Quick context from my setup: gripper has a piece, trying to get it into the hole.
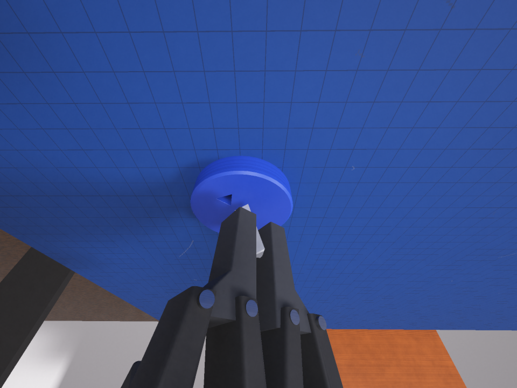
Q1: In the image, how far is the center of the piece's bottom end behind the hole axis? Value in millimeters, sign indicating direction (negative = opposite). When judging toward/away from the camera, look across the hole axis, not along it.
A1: 3.5
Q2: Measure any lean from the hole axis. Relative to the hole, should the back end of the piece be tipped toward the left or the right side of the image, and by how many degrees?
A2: Toward the left side, 17 degrees
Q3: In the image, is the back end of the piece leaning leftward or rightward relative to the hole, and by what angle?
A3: Rightward, 17°
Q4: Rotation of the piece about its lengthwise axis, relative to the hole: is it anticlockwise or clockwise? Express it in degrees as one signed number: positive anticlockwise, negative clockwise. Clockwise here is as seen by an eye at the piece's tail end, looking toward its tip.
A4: 0
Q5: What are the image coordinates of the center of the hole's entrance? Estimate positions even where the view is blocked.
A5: [226, 199]
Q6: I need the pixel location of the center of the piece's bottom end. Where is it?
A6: [242, 208]
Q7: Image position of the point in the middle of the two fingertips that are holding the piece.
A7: [253, 225]
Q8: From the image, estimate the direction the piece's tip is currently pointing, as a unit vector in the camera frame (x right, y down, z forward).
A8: [-0.29, -0.70, 0.65]
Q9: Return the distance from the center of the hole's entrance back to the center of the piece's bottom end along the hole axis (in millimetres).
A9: 2.3
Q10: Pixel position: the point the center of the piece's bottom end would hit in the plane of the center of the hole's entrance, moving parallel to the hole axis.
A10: [243, 205]
